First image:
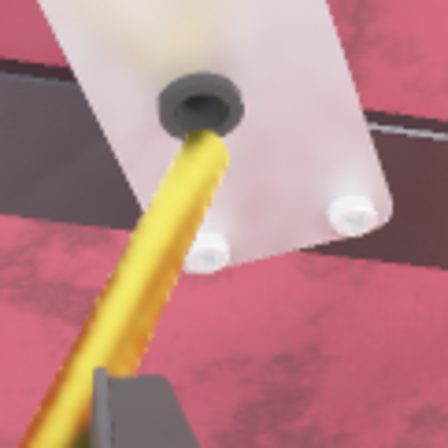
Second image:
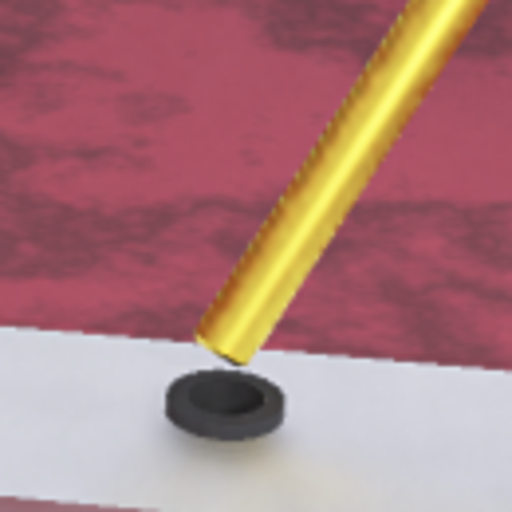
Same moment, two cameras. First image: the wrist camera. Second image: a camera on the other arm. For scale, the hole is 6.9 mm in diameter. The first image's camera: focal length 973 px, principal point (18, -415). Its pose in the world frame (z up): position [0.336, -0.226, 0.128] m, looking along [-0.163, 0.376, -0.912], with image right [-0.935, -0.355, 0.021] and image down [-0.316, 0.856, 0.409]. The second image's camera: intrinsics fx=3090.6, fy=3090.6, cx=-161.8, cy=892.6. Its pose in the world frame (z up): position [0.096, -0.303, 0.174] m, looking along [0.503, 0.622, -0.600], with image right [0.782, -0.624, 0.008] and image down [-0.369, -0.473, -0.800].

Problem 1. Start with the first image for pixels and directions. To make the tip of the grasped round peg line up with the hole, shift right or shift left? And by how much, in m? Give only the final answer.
0.000 m

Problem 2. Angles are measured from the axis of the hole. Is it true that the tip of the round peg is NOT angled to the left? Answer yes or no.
yes

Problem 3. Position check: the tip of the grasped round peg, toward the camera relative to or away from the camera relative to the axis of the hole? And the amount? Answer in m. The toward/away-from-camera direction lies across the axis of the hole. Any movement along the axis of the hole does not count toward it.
away, 0.001 m

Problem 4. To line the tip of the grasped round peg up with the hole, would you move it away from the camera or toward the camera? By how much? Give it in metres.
toward, 0.001 m

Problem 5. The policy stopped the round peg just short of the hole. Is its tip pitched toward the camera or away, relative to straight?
Its tip is pitched away from the camera.

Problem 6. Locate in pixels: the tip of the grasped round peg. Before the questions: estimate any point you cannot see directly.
(207, 150)

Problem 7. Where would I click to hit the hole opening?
(201, 113)

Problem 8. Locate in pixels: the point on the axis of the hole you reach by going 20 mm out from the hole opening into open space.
(238, 288)

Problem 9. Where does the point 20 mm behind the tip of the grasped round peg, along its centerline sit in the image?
(151, 262)

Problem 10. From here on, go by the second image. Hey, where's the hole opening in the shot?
(225, 396)

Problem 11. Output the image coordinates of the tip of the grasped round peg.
(217, 353)

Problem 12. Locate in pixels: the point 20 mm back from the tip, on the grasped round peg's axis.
(348, 153)

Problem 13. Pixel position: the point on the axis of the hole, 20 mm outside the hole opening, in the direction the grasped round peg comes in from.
(245, 183)

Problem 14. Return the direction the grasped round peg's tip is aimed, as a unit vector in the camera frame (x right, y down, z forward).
[-0.52, 0.80, 0.30]

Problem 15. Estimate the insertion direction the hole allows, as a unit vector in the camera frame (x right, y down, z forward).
[-0.01, 0.80, 0.60]

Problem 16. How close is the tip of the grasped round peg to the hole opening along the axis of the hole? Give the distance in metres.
0.004 m

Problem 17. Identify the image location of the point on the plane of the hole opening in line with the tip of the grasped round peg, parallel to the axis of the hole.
(213, 393)

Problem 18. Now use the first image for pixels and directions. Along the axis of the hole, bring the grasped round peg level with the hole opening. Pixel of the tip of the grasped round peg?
(200, 120)

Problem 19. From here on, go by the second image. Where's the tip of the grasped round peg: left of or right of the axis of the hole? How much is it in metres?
left, 0.001 m

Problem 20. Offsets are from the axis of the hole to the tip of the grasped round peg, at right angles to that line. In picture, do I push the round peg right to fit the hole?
Yes

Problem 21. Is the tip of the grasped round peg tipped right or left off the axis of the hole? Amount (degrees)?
left, 28°

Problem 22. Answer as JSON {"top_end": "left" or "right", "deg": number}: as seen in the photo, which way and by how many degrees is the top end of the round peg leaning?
{"top_end": "right", "deg": 28}
